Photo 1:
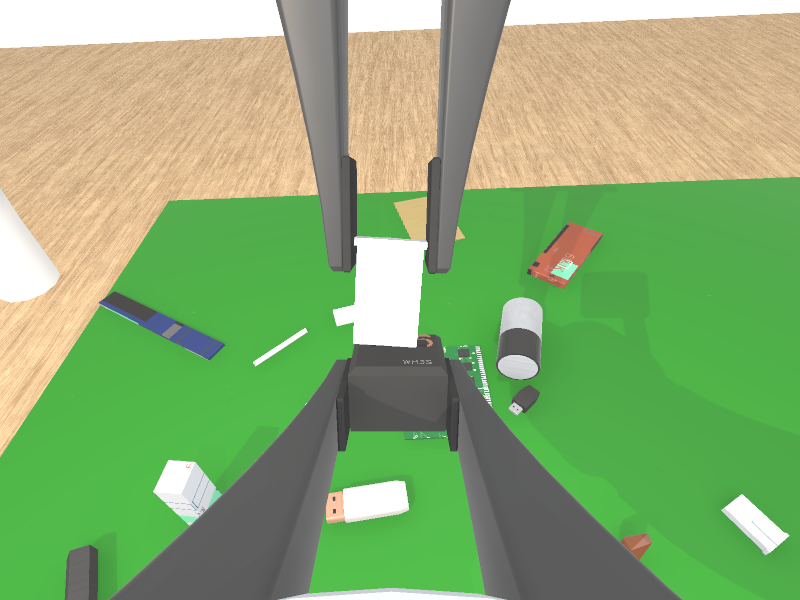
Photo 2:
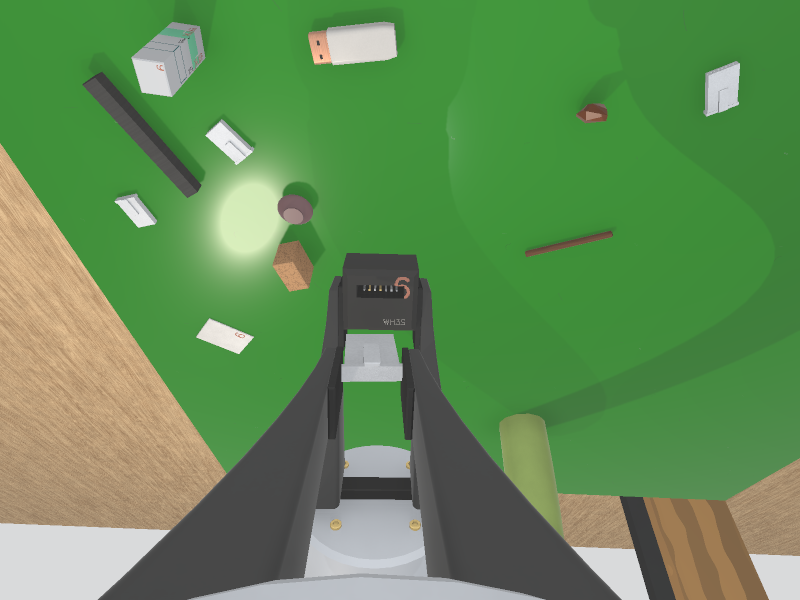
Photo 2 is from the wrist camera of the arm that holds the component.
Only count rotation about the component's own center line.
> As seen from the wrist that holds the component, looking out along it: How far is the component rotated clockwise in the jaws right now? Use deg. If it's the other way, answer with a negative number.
0
